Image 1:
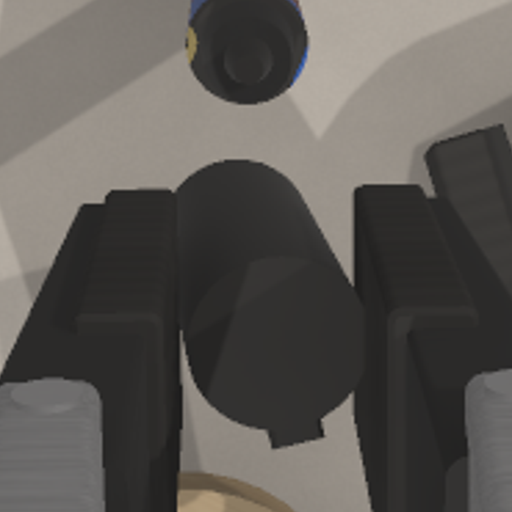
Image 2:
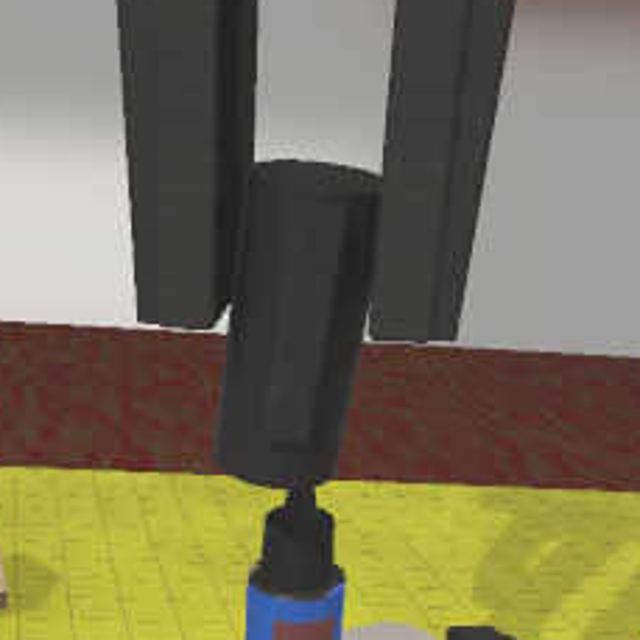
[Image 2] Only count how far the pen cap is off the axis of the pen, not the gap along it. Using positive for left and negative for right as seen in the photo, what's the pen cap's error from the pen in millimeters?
+4 mm
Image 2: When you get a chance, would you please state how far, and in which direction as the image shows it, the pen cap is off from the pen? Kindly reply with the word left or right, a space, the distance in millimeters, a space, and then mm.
left 4 mm
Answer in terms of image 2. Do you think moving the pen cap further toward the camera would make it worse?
Yes
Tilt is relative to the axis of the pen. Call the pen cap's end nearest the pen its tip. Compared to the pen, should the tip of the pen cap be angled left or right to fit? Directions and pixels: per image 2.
Right.
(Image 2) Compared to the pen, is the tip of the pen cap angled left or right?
Left.
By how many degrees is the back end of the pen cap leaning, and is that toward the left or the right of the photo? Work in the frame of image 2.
5.9°, toward the right.
